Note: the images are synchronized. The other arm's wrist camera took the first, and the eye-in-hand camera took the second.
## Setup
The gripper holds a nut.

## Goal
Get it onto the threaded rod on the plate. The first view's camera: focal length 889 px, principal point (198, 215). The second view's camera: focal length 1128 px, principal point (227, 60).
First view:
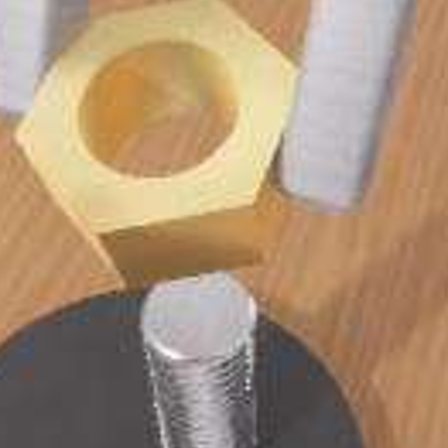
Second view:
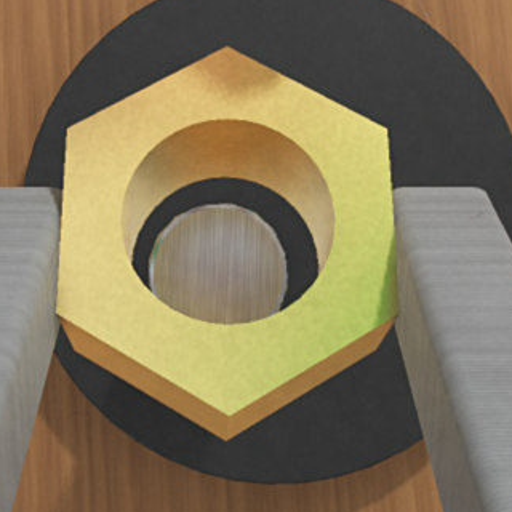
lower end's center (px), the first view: (181, 174)
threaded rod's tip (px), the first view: (198, 310)
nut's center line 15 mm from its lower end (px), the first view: (165, 125)
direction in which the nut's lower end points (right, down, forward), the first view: [0.15, 0.46, 0.88]
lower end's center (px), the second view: (225, 265)
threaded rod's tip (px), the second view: (218, 273)
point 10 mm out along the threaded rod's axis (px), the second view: (218, 271)
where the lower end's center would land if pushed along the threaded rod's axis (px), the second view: (224, 273)
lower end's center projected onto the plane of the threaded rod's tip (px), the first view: (193, 308)
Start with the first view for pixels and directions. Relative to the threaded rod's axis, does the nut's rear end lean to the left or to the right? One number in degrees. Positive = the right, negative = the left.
-7.0
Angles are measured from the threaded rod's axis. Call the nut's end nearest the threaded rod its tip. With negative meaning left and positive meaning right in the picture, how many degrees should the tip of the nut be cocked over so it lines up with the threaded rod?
-7.0°
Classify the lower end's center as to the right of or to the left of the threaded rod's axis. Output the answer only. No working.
left
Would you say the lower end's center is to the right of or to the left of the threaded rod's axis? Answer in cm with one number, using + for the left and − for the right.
0.08
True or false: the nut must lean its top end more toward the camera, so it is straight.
False
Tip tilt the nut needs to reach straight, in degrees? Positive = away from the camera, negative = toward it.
-11.8°
